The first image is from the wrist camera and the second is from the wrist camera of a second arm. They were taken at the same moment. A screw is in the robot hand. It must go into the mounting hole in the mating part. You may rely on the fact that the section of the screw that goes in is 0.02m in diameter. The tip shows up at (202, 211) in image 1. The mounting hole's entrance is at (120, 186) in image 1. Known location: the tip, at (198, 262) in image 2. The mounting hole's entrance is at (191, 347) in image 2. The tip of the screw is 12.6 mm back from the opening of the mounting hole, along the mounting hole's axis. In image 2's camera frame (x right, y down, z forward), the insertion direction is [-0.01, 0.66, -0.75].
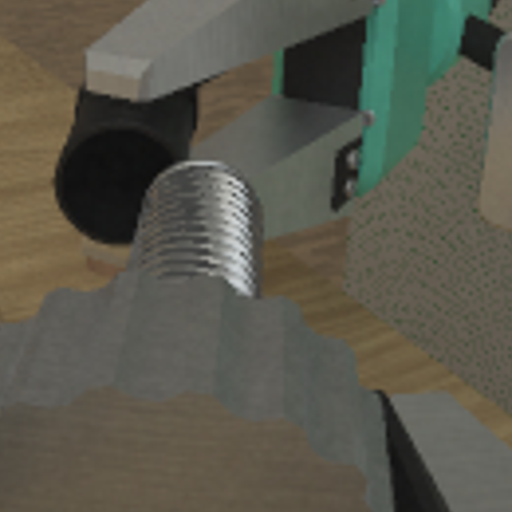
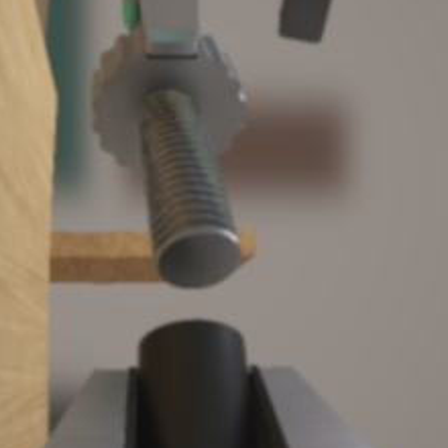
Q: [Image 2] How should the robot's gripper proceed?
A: Tilt the screw's rear end 4.6° right and 2.3° towards the camera, pivoting on its tip. Move the screw 2.9 mm left and 14.2 mm away from the camera. Then push it straight in.
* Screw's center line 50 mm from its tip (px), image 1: (176, 399)
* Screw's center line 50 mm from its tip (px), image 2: (173, 134)
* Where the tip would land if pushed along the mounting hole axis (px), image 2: (202, 311)
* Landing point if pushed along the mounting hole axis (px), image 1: (203, 183)
